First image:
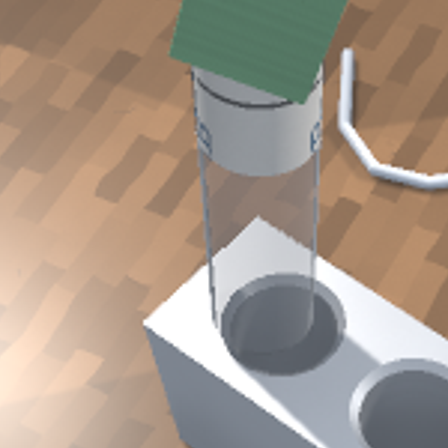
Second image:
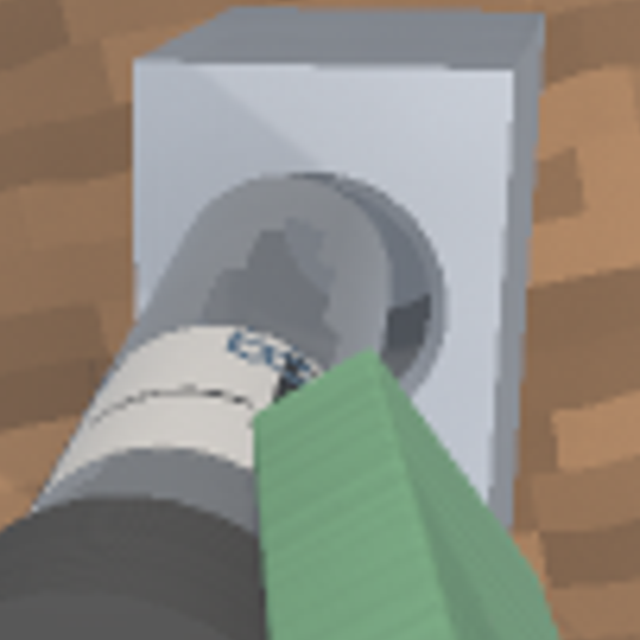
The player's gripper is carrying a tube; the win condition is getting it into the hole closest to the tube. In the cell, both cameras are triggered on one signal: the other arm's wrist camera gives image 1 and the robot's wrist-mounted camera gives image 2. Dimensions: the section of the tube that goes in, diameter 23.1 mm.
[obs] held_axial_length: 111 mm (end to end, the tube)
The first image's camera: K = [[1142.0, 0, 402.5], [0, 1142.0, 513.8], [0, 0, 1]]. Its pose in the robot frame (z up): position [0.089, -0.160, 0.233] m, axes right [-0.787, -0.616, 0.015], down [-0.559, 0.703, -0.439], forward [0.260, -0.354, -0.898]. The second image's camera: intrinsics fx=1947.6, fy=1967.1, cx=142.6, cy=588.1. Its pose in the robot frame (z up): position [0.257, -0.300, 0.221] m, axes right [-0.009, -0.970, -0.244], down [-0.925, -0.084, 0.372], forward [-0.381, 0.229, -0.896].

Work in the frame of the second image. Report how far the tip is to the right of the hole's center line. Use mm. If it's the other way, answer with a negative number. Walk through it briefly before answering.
Tip at (283, 281), hole at (313, 307)
Gap along the axis ≈ 3.2 mm
Pushed straight in, it lands at (288, 274)
Its miss has a component of 26.0 px to the left
Scale that way ≈ 9.09 px/mm
Offset = 26.0 / 9.09 = 2.9 mm
=> -2.9
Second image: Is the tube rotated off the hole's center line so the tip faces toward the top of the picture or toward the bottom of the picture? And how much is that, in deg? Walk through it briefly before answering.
Tip at (283, 281)
50 mm back along its center line: (226, 443)
If it were straight, that would be at (176, 420)
The difference has a component of 19.4 px toward the bottom of the picture
At about 11.44 px/mm, that's 19.4 / 11.44 = 1.7 mm
Its rear end leans asin(1.7 / 50) = 2° that way, so its tip points toward the top of the picture
=> up, 2°
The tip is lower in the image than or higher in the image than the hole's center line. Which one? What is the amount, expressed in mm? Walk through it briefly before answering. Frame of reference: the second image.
Tip at (283, 281), hole at (313, 307)
Gap along the axis ≈ 3.2 mm
Pushed straight in, it lands at (288, 274)
Its miss has a component of 30.9 px toward the top of the picture
Scale that way ≈ 9.11 px/mm
Offset = 30.9 / 9.11 = 3.4 mm
=> higher, 3.4 mm
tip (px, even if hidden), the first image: (262, 315)
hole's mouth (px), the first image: (283, 323)
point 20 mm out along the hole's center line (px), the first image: (275, 269)
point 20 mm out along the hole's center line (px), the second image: (280, 356)
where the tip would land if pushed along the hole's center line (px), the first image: (264, 323)
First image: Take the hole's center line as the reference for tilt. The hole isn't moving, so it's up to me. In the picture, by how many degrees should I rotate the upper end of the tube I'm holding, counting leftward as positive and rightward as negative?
5°
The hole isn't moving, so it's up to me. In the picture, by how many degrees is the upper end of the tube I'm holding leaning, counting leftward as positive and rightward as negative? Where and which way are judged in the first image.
-5°
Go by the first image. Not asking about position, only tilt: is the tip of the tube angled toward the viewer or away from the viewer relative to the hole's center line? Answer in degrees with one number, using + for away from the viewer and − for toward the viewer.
-2
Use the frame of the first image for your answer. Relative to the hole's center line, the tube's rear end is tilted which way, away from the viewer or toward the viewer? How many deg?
away, 2°
